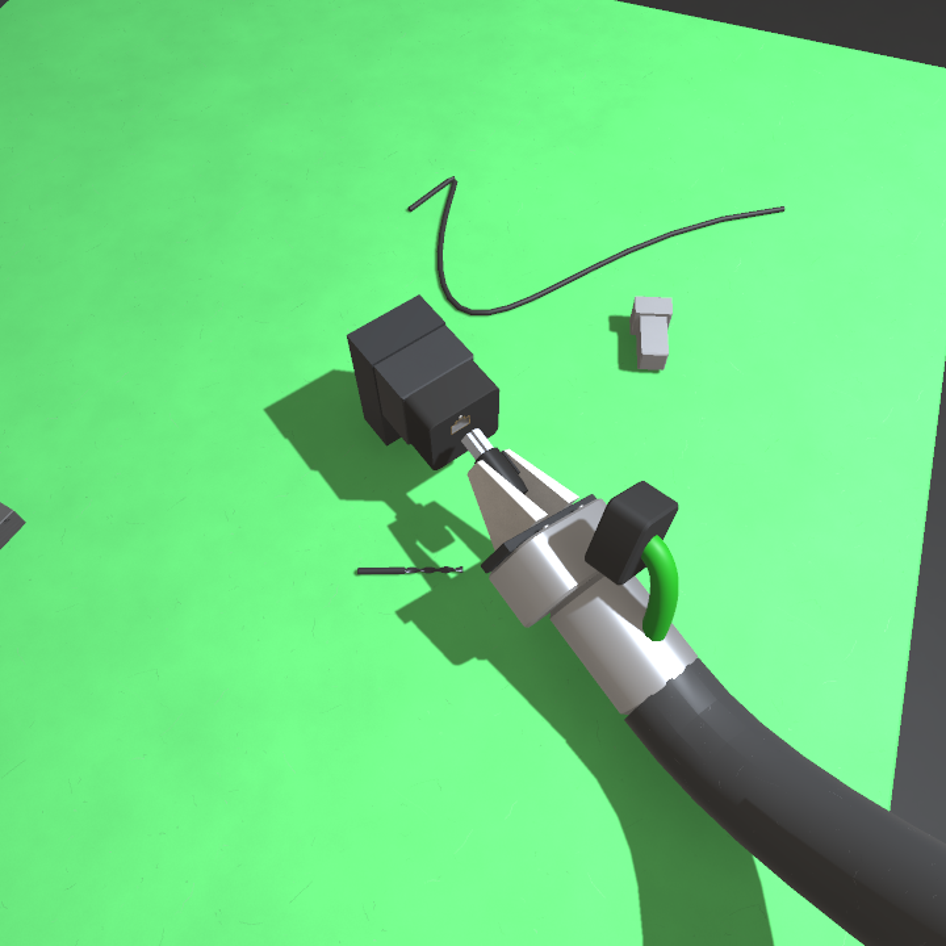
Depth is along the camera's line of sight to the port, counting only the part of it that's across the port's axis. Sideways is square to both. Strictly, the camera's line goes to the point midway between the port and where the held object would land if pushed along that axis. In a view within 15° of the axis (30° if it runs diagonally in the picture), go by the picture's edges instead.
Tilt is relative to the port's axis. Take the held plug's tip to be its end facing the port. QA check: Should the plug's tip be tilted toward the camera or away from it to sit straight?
The tip should be tilted 11° away from the camera.
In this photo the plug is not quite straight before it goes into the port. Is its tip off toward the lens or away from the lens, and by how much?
Toward the lens, 11°
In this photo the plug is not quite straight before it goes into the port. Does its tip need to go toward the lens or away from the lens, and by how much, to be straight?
Away from the lens, 11°
